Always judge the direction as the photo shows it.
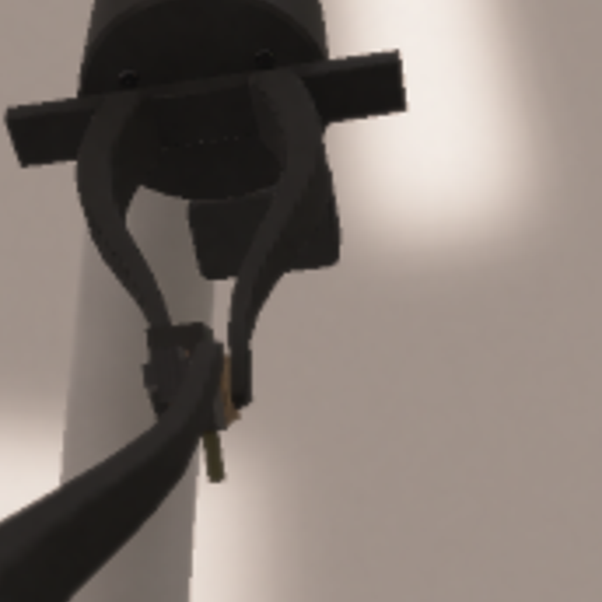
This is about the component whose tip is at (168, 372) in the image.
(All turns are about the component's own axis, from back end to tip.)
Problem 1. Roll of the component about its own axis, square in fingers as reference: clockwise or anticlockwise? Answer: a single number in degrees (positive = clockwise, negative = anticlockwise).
0
